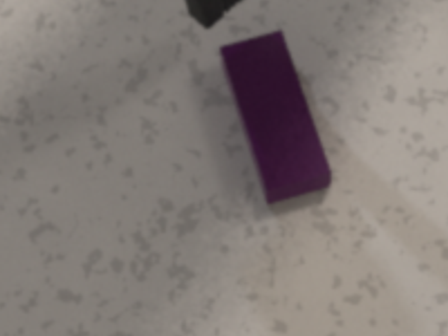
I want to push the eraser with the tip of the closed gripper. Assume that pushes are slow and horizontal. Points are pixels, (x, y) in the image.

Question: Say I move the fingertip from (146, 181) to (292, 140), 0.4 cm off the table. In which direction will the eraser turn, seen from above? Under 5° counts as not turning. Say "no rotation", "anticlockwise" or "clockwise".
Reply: anticlockwise
